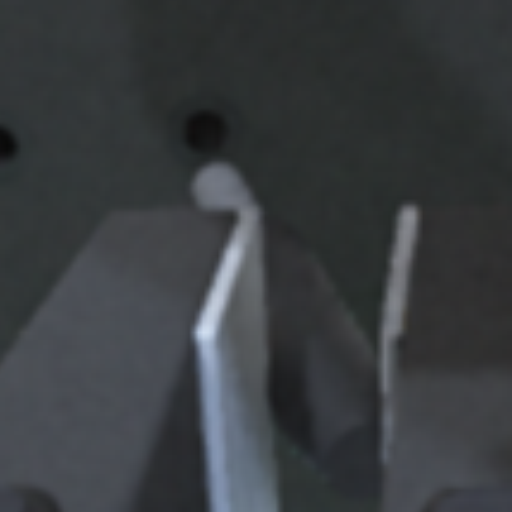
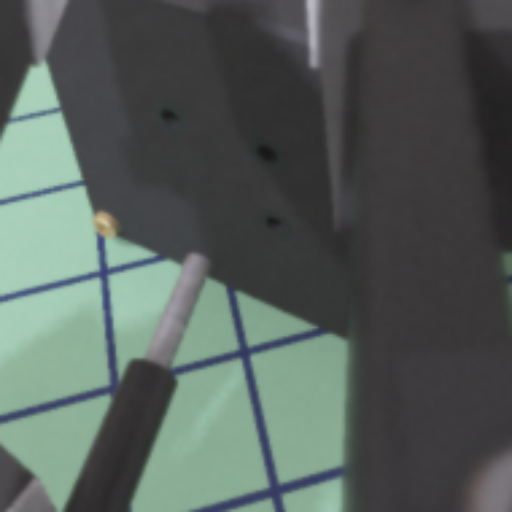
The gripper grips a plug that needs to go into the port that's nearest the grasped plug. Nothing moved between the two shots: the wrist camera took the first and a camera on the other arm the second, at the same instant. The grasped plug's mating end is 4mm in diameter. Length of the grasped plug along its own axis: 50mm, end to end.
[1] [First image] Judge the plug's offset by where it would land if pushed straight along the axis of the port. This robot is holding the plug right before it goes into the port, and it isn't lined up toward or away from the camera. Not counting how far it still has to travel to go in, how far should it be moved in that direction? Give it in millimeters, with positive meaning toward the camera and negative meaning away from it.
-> -2.8 mm
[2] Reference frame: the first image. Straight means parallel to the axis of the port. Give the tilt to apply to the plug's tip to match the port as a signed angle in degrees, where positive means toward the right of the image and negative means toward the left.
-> +10°
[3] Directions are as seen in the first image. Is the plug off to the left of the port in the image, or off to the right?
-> It's off to the right.
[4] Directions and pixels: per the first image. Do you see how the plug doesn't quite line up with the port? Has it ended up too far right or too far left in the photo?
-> It's ended up too far right.
